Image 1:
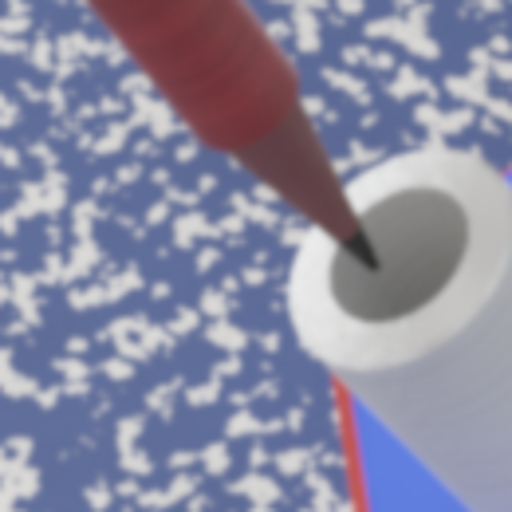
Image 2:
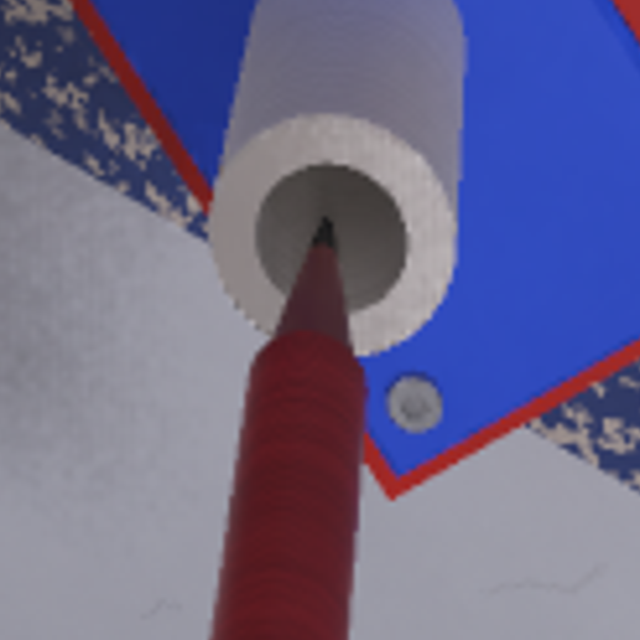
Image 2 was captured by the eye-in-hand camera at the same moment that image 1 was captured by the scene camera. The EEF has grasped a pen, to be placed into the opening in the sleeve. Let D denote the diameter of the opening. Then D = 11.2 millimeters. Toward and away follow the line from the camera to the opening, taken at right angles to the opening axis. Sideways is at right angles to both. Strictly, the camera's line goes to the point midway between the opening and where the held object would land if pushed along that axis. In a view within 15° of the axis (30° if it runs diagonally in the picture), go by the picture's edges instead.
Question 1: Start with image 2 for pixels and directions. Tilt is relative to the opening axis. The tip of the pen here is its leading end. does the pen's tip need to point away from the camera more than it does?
yes
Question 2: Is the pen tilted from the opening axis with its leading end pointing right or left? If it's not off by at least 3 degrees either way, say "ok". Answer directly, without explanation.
ok
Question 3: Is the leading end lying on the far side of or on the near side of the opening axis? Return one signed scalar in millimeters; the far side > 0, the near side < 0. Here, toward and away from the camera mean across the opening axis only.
-2.2
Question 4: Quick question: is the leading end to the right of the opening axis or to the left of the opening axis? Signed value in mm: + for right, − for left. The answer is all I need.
-0.5
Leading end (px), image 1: (375, 267)
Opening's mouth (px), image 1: (398, 254)
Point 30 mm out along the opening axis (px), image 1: (166, 3)
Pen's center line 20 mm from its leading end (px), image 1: (231, 84)
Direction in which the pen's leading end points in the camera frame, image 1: [0.48, 0.61, 0.63]
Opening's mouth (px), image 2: (331, 239)
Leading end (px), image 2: (326, 222)
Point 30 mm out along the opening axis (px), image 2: (297, 493)
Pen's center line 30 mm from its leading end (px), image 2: (293, 515)
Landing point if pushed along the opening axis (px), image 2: (328, 208)
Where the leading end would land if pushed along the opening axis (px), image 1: (388, 281)
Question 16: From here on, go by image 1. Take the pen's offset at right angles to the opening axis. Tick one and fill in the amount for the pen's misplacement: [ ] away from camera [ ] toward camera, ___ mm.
Toward camera, 1.4 mm
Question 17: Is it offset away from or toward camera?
Toward
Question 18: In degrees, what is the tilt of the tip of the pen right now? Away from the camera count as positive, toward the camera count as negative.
-2.7°
